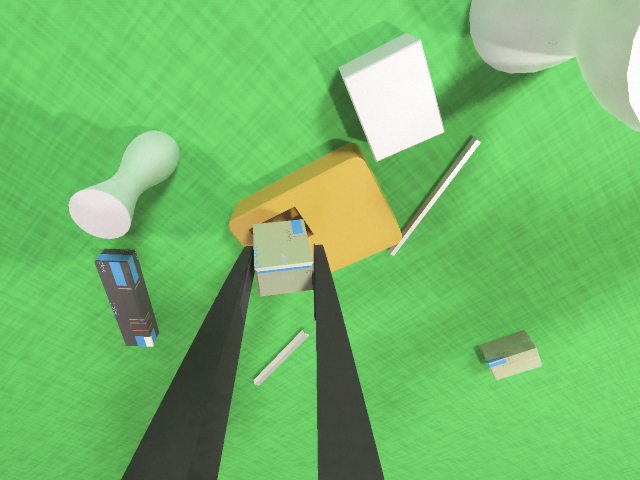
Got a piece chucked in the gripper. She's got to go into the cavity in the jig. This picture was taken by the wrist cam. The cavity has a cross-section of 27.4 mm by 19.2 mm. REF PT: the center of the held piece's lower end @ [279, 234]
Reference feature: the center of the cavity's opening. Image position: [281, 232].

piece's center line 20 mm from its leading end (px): [282, 259]
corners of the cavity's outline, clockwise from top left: [248, 229], [294, 206], [314, 234], [269, 255]
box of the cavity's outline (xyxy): [248, 206, 314, 255]
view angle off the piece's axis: 35°
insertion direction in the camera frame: [-0.03, -0.58, 0.82]
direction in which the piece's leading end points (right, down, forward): [-0.17, -0.59, 0.79]
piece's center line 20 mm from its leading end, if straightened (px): [276, 259]
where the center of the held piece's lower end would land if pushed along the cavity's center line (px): [280, 230]

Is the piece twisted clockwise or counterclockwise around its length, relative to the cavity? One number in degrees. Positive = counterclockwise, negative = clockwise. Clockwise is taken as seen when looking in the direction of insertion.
-28

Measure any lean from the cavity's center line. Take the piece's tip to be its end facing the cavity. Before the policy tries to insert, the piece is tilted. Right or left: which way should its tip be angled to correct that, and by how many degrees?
Right, 8 degrees

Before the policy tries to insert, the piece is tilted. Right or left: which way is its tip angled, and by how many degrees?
Left, 8 degrees

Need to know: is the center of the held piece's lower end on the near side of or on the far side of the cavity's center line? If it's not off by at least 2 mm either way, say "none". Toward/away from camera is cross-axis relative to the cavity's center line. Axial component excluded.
none

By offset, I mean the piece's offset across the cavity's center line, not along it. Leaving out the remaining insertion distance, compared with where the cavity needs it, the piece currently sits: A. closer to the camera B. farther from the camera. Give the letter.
A

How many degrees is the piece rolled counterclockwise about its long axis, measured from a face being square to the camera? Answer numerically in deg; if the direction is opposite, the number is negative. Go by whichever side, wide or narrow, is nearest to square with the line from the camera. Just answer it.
-2
